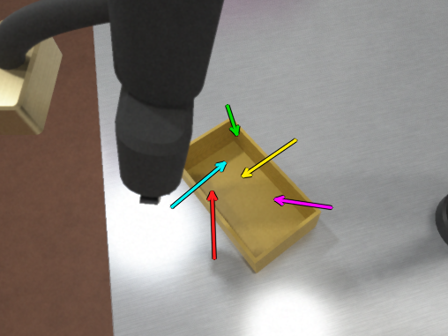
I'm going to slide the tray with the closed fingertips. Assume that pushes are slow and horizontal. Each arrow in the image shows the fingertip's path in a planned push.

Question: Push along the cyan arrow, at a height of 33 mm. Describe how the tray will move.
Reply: It slides, and turns clockwise by about 35° (seen from above).
